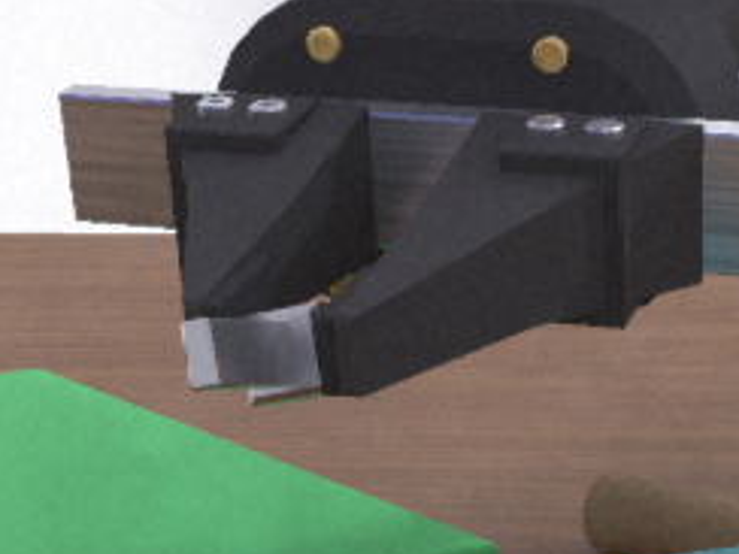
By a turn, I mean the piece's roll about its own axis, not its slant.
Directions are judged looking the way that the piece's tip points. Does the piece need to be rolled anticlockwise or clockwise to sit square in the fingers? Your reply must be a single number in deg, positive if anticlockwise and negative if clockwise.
16

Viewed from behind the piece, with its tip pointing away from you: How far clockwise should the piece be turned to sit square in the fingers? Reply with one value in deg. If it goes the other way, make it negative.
-16

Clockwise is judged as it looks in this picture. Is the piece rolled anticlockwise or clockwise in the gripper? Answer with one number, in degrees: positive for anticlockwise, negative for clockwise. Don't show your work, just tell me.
16

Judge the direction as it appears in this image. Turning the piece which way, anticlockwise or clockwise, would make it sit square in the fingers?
clockwise
